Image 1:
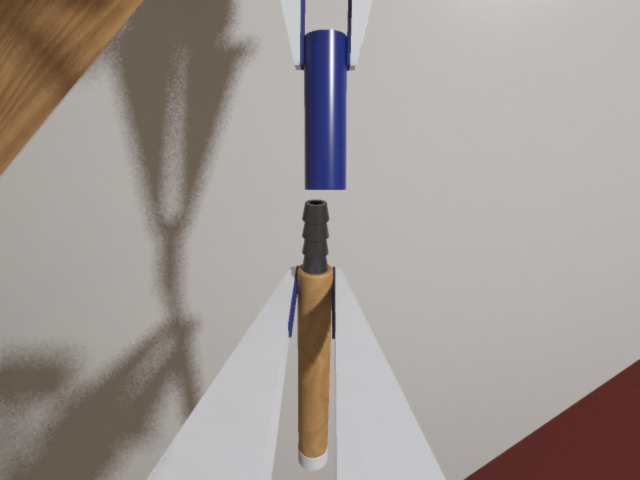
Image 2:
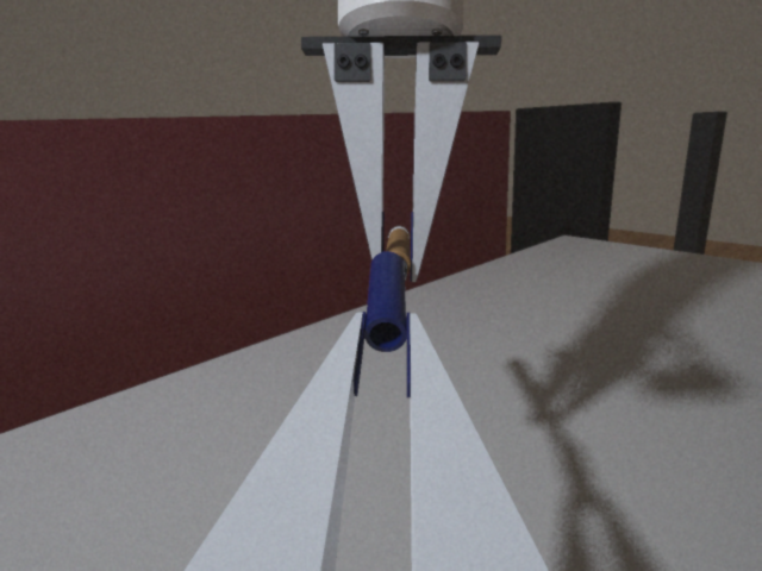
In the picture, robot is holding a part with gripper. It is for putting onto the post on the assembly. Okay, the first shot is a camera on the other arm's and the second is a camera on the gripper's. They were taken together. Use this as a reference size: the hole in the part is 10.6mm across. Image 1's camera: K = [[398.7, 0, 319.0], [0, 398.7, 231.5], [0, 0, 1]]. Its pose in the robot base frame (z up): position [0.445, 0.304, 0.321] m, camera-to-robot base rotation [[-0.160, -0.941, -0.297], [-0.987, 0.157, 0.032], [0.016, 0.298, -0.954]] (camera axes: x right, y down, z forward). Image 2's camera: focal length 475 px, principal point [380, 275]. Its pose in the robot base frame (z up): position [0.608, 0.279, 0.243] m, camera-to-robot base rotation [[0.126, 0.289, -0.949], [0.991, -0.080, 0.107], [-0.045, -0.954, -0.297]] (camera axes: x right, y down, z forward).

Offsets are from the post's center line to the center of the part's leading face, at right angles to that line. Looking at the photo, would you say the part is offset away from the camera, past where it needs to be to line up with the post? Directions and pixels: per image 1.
No
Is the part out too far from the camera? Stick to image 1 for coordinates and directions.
No
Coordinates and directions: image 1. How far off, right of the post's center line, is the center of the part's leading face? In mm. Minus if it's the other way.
3.2
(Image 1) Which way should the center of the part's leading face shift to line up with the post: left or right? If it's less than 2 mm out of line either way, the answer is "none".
Left
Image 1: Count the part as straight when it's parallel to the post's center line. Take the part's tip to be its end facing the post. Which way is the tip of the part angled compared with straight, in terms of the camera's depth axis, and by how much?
Toward the camera, 16°
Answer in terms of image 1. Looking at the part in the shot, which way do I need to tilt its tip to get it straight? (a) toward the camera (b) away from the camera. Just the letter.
b
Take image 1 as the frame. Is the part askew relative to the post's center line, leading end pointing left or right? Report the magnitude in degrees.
Right, 1 degree
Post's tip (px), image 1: [316, 202]
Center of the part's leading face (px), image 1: [325, 190]
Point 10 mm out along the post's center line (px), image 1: [316, 175]
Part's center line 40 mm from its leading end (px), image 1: [325, 67]
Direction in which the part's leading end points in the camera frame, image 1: [0.00, 0.99, 0.10]
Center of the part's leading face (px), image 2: [387, 266]
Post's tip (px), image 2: [395, 277]
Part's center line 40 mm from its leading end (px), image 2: [386, 319]
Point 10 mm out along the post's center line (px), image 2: [395, 282]
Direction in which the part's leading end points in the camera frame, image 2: [0.03, -0.48, 0.88]
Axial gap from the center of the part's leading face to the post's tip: 6.6 mm
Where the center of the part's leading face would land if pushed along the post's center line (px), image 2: [388, 263]
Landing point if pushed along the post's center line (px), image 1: [325, 208]
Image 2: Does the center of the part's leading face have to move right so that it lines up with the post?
Yes
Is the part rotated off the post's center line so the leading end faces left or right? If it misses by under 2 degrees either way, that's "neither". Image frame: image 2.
neither
